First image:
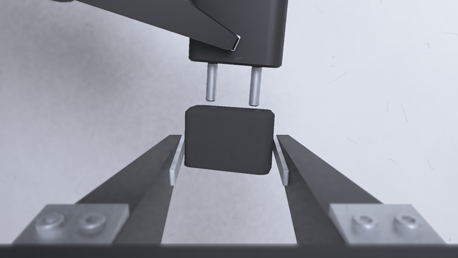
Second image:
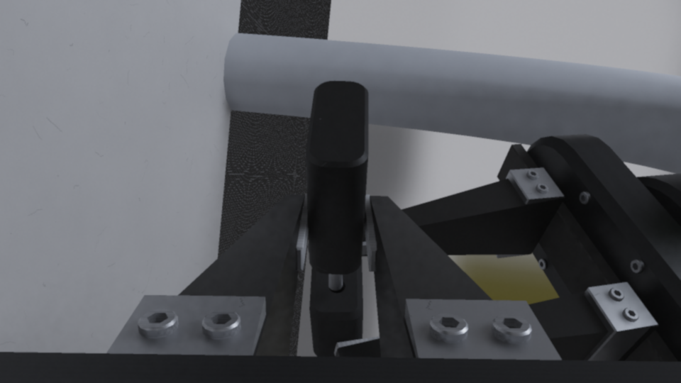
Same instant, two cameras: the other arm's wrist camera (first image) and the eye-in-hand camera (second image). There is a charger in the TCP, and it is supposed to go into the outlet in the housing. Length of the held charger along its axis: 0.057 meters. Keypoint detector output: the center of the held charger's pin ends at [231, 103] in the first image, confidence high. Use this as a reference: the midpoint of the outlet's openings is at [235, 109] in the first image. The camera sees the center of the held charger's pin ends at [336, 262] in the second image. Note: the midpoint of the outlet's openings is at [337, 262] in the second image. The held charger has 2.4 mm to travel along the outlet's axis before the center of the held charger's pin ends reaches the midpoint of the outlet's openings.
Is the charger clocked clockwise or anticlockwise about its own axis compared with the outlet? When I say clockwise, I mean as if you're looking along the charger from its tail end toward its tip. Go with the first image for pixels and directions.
clockwise
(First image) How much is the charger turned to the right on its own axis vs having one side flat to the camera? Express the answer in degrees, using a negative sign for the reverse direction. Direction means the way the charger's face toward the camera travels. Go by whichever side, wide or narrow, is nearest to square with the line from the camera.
-15
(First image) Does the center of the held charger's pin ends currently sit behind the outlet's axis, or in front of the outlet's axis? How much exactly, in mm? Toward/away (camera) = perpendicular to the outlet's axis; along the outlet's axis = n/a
behind, 0.6 mm
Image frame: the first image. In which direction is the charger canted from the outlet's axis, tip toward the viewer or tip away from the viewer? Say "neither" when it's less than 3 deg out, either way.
neither
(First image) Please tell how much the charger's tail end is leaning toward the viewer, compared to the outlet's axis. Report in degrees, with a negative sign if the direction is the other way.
2
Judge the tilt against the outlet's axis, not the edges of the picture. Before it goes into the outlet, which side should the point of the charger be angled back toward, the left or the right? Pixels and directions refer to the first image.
It should be angled back toward the right.
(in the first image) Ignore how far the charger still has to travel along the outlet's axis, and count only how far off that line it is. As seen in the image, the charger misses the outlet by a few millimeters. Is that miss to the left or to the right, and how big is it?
To the left, 1.8 mm
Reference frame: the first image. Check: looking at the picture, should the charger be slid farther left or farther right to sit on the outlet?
Farther right
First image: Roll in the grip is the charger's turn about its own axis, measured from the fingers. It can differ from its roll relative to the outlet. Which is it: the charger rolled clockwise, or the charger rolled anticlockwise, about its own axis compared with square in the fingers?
clockwise
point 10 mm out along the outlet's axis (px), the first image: [236, 85]
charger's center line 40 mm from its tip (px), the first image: [238, 4]
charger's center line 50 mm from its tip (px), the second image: [338, 139]
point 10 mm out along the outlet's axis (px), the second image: [336, 243]
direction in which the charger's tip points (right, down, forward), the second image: [-0.02, 0.75, 0.67]
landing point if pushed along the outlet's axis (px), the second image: [336, 267]
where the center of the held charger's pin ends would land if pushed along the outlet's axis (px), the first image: [231, 108]
